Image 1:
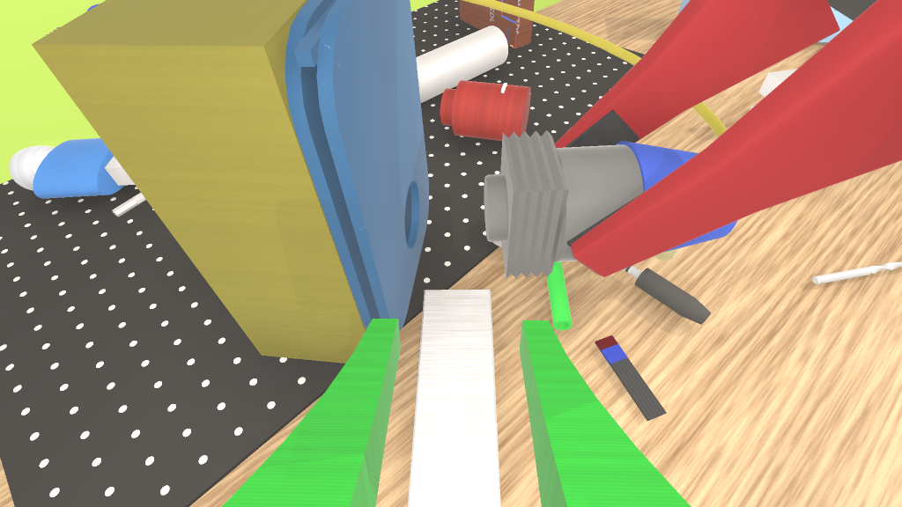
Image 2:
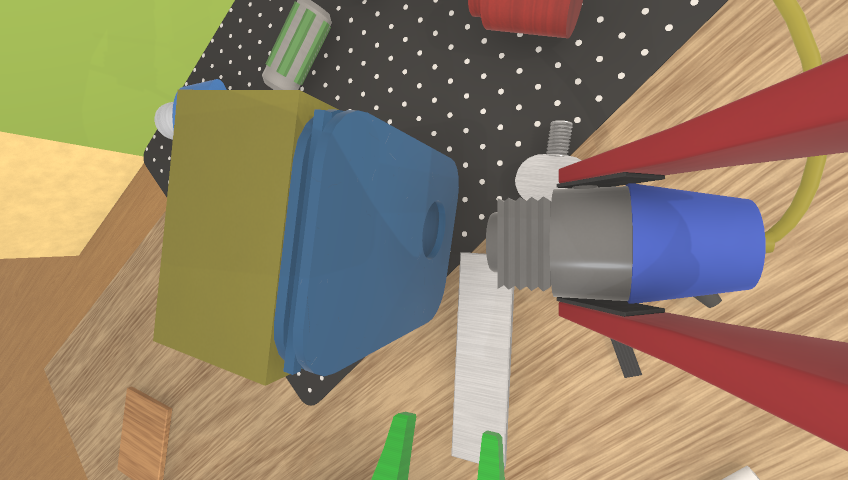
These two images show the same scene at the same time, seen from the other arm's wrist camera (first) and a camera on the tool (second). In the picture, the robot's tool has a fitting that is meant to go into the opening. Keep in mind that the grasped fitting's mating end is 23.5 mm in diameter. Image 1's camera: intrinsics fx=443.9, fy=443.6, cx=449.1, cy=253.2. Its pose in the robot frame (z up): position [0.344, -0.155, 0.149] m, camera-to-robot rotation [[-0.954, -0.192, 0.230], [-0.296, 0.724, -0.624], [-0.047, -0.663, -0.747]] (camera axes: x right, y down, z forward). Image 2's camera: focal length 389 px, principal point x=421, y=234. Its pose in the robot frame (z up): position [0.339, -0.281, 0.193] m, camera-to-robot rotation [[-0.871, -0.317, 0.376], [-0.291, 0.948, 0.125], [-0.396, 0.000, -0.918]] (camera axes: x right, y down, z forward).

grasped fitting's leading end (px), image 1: x=486, y=208
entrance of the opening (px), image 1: x=412, y=215
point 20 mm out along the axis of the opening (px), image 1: x=466, y=217
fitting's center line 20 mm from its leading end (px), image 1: x=543, y=206
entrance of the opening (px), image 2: x=434, y=230
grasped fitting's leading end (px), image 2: x=492, y=242
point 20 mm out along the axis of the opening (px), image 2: x=479, y=237
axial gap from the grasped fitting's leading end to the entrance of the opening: 27 mm
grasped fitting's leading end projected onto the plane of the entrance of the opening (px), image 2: x=429, y=232
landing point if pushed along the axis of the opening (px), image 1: x=410, y=205
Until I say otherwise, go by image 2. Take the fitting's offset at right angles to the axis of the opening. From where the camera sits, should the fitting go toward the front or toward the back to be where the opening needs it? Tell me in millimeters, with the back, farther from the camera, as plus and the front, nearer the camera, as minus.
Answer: +6 mm
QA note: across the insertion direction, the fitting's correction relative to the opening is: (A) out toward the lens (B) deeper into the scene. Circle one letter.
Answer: B
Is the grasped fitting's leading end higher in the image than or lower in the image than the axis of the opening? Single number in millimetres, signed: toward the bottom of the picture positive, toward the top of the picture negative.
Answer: 1
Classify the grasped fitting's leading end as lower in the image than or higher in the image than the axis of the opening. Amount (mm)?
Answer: 1 mm lower
